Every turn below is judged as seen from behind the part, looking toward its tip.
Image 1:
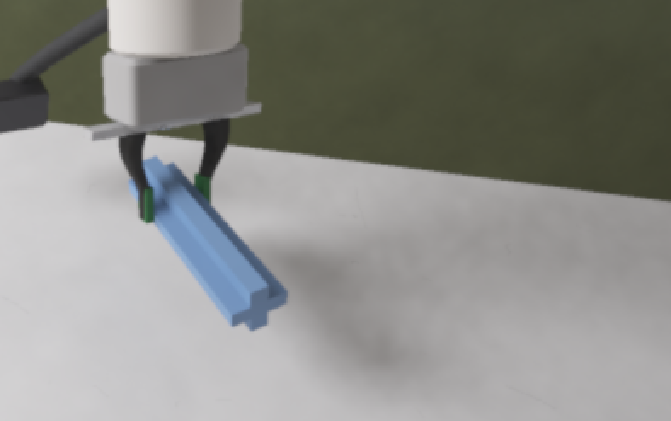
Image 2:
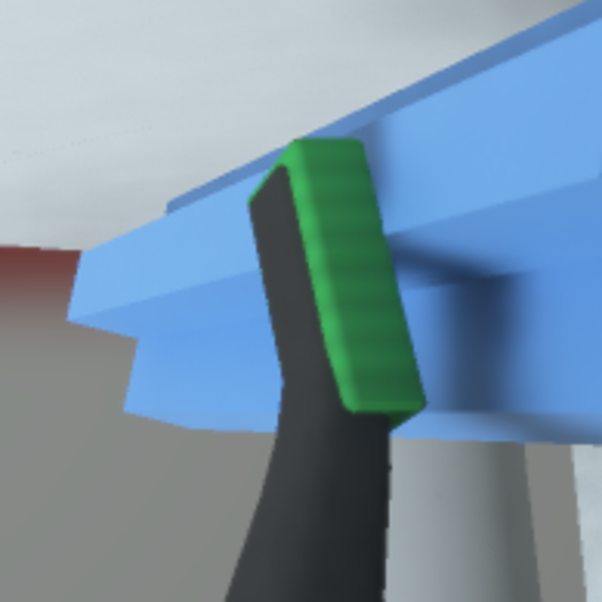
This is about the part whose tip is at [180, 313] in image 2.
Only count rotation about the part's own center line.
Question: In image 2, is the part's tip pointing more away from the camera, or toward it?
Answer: away
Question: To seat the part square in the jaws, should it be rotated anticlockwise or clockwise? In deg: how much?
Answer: anticlockwise, 15 degrees
